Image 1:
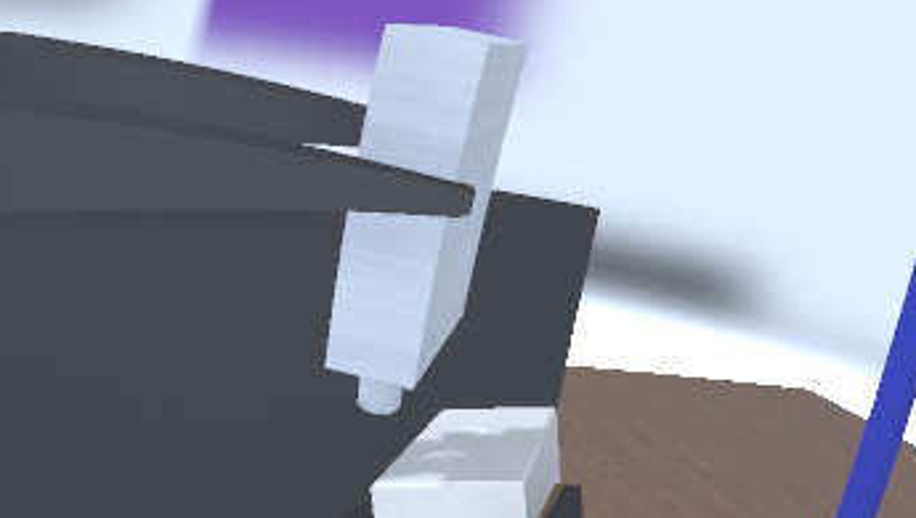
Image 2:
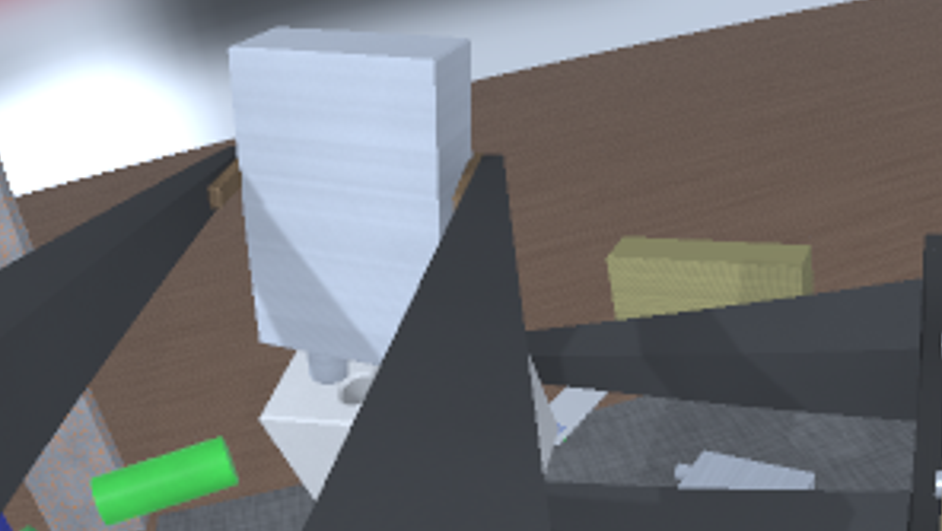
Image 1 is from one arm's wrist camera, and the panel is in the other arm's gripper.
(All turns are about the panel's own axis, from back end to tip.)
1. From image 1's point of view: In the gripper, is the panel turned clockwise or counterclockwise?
Clockwise
